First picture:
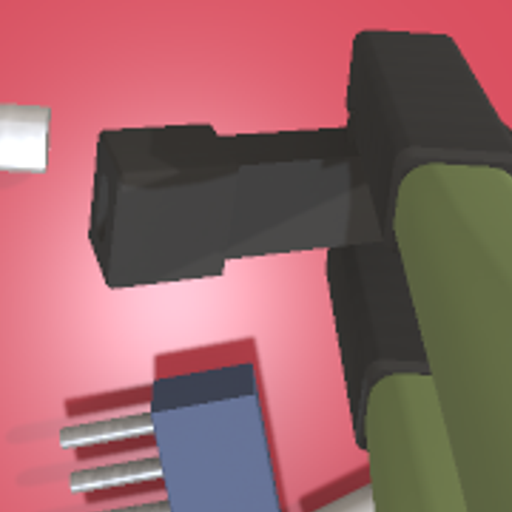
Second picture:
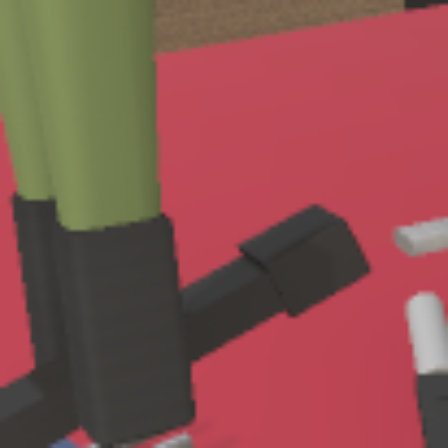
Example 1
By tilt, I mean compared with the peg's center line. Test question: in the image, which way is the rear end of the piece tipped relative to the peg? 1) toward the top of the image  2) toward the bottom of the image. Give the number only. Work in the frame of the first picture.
1
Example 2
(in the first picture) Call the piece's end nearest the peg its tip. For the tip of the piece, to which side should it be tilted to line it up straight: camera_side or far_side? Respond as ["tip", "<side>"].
["tip", "far_side"]
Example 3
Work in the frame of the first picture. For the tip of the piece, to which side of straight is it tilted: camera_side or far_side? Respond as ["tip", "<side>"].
["tip", "camera_side"]
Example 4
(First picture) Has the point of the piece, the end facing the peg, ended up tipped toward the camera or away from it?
Toward the camera
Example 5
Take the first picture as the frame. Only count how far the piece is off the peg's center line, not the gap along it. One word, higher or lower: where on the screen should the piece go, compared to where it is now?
higher
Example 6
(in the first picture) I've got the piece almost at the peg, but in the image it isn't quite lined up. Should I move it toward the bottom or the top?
top
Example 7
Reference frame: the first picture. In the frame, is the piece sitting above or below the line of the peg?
Below
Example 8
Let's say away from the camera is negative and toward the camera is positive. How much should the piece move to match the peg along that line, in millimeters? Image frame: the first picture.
+2 mm
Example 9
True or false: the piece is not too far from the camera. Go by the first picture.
False
